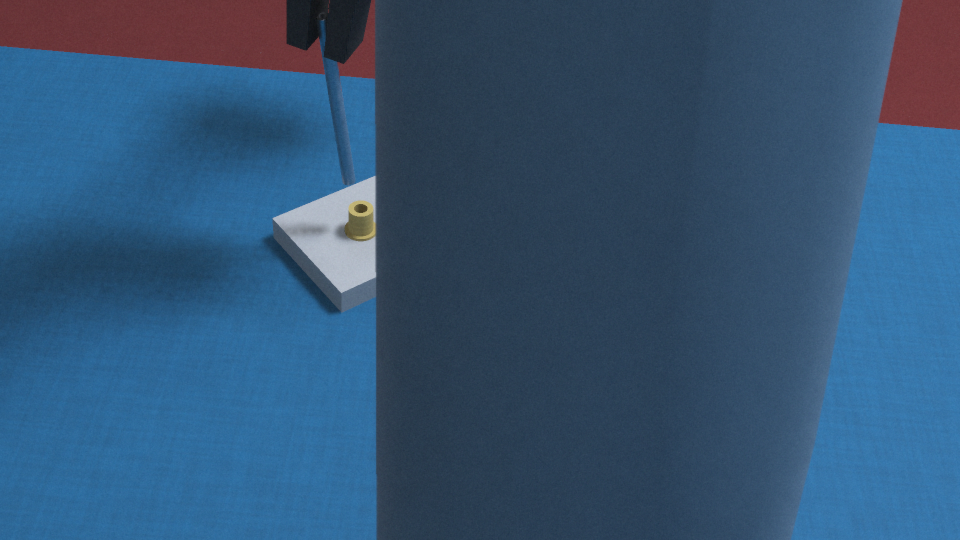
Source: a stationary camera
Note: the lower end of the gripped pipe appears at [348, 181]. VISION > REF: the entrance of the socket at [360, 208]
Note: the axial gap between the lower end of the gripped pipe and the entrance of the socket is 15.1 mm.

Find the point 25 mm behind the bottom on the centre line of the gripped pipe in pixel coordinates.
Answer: [342, 138]

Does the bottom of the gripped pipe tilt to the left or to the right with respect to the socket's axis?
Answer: Right

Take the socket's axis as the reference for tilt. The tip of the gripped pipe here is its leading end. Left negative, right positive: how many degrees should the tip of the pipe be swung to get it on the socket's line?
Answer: -6.2°

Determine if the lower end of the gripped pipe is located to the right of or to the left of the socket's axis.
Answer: Left

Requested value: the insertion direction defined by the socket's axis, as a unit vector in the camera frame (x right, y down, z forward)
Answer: [-0.06, 0.72, 0.69]

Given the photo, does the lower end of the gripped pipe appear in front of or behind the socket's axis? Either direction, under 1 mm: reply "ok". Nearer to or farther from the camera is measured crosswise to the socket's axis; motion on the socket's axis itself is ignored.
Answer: Behind

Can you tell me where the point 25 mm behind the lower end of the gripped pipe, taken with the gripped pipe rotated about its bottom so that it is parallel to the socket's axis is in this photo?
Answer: [348, 139]

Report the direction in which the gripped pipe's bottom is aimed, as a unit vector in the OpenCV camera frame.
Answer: [0.05, 0.73, 0.68]

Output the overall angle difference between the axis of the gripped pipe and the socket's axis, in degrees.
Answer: 6.3
